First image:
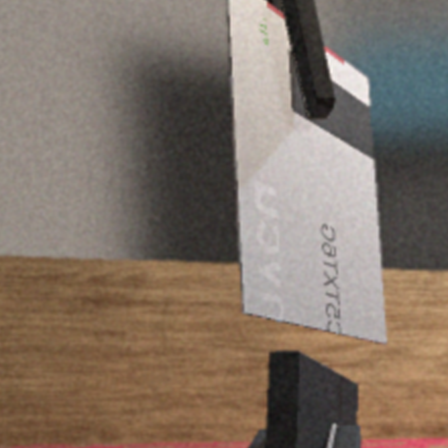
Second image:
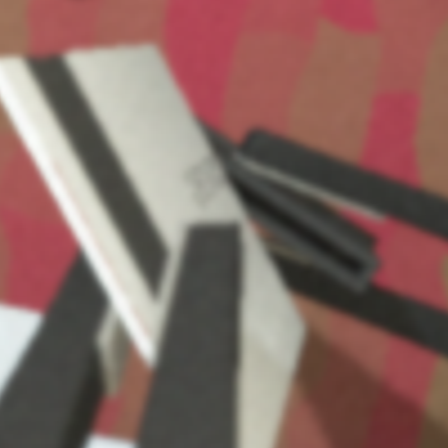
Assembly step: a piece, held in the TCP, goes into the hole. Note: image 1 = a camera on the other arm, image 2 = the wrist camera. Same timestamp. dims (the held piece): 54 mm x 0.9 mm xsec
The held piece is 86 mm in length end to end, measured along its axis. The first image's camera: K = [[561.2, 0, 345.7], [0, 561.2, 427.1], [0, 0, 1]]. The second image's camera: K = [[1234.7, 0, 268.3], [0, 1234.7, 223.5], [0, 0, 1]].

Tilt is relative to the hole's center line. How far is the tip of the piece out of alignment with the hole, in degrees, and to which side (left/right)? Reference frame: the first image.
5 degrees, right

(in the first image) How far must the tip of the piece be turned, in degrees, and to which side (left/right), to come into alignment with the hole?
5 degrees, left

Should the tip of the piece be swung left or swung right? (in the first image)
It should be swung left.

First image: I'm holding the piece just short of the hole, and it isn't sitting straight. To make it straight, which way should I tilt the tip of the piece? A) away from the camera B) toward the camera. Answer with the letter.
A

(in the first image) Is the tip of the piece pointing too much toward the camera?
Yes
